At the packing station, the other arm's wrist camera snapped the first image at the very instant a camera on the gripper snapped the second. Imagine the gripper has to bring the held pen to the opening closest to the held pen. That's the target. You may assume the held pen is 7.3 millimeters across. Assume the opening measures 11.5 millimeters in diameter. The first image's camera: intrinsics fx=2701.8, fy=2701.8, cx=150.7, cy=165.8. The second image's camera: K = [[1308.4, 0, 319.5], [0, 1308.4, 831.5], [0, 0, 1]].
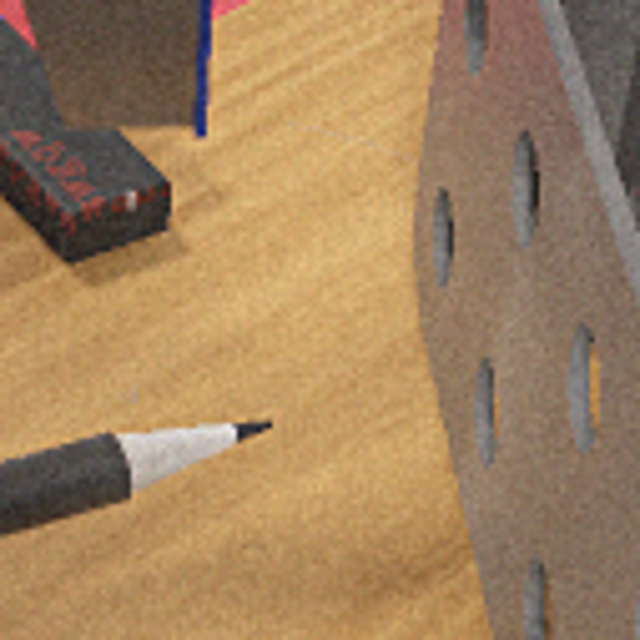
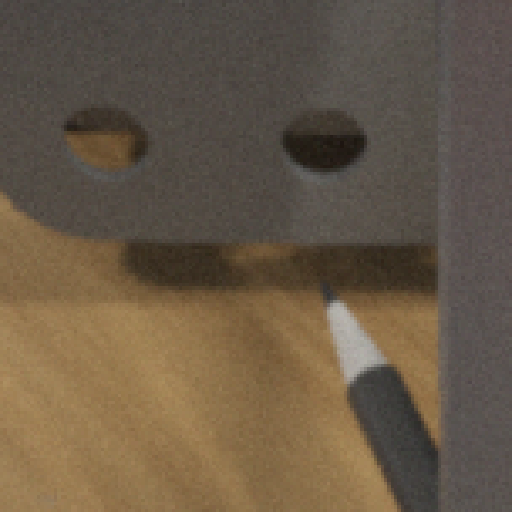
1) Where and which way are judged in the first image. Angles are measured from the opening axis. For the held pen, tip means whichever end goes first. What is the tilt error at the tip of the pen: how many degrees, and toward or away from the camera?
16° away from the camera

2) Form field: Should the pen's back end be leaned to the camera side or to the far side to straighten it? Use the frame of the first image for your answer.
The back end should be leaned 16° to the far side.

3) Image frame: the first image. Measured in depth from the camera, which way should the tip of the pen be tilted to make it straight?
Toward the camera

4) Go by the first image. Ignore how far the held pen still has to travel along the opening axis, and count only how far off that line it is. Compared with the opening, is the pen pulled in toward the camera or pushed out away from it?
Pushed out

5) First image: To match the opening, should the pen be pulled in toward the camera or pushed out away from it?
Pulled in

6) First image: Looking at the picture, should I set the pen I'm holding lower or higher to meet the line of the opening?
higher

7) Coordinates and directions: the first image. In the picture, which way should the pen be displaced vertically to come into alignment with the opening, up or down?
Up

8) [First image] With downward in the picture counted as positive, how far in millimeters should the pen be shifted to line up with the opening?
-1.0 mm

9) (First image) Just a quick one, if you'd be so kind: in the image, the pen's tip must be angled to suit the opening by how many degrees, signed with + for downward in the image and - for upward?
+14°
